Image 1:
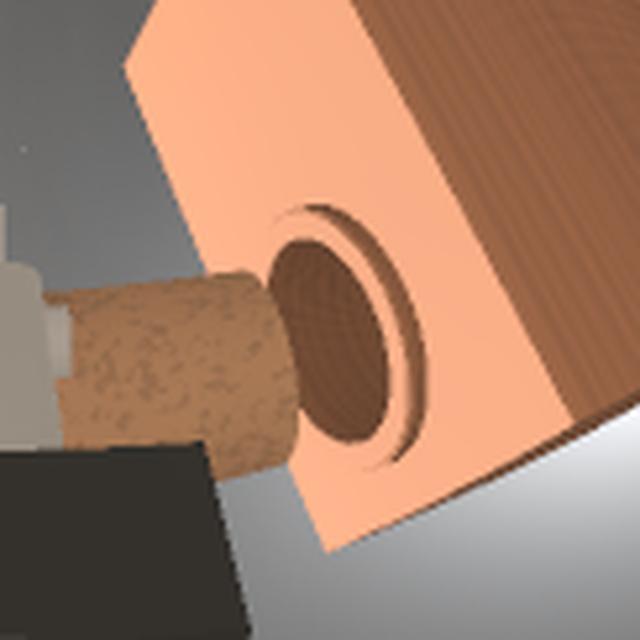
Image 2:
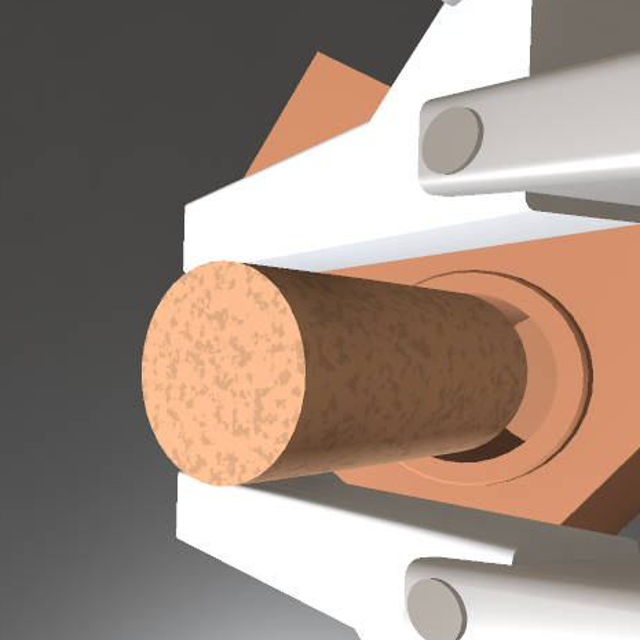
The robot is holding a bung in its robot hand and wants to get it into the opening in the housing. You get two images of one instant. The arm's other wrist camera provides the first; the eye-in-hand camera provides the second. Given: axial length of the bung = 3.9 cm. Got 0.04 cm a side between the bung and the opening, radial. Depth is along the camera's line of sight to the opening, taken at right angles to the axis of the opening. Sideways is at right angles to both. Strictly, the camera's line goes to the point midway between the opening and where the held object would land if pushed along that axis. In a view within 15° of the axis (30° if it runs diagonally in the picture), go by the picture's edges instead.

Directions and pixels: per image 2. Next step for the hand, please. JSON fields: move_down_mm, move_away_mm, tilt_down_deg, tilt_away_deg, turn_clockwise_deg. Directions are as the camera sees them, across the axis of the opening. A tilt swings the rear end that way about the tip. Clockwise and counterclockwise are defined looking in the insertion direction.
{"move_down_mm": 0.7, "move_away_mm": 1.5, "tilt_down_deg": -1, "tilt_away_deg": -10, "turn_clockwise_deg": 0}

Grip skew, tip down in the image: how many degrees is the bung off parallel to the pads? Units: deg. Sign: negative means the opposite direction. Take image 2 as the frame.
-1.1
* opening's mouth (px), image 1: (324, 342)
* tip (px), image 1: (259, 368)
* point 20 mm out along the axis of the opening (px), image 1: (141, 397)
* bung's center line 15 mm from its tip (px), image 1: (106, 396)
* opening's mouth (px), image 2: (458, 377)
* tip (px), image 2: (442, 372)
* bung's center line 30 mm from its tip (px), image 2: (274, 373)
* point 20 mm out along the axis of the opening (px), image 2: (386, 376)
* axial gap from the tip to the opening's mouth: 8.3 mm
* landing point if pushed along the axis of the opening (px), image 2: (470, 373)
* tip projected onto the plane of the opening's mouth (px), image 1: (332, 344)

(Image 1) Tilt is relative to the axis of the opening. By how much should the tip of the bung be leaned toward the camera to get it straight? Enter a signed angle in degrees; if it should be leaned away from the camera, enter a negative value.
-7.9°
